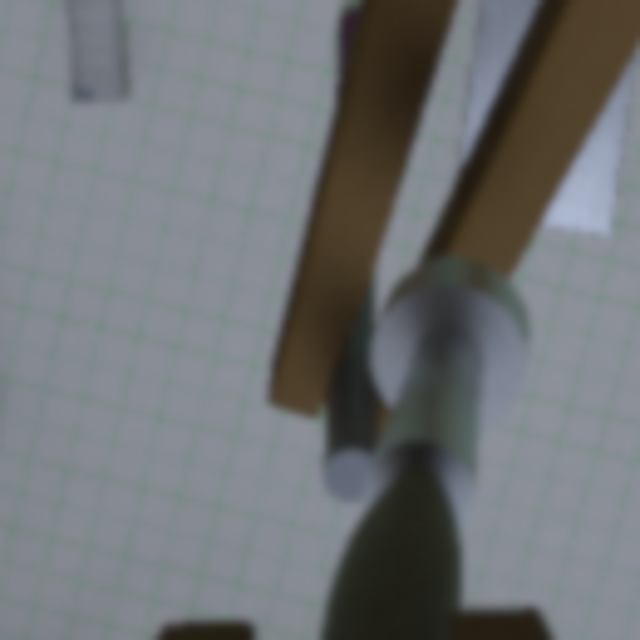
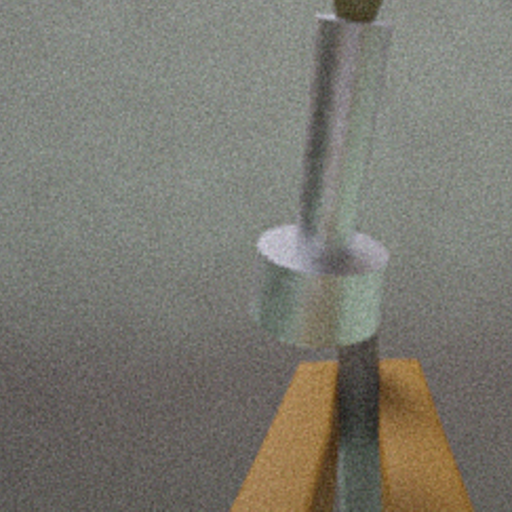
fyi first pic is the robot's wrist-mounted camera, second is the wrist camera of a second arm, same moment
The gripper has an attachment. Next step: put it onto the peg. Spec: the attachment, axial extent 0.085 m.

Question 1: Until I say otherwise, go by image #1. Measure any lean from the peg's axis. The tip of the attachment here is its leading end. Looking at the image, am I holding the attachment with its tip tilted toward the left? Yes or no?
No

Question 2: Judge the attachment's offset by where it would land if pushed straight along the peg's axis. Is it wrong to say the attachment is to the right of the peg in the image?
No

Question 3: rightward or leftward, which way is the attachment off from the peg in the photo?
rightward

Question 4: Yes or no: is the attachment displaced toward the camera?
Yes

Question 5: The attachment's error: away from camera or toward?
Toward the camera.

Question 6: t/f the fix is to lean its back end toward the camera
false

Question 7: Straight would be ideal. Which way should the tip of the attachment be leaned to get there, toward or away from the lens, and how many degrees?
Toward the lens, 5.5°

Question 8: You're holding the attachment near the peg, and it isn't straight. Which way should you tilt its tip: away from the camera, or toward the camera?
toward
